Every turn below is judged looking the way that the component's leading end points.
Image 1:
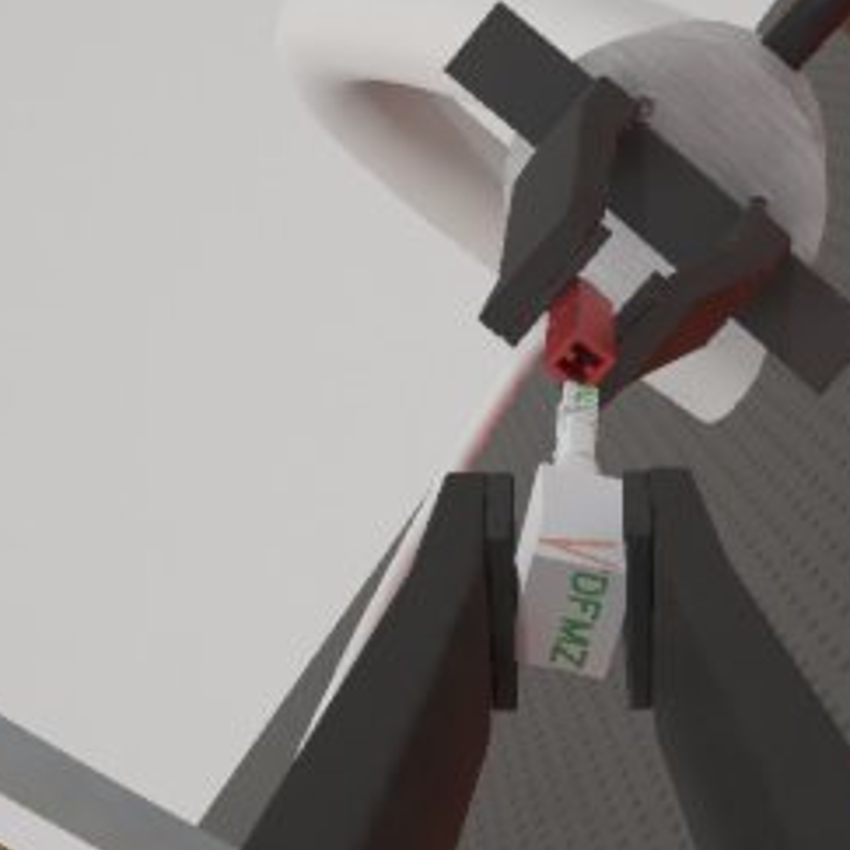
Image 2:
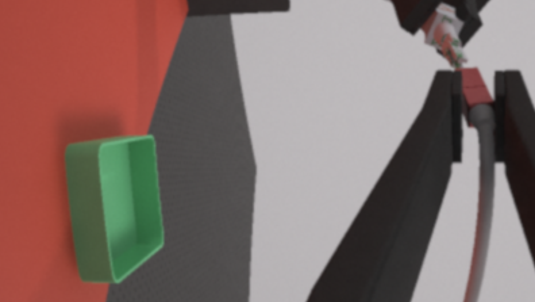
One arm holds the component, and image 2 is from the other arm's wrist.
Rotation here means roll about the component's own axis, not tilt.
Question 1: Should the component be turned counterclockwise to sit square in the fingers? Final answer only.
Yes
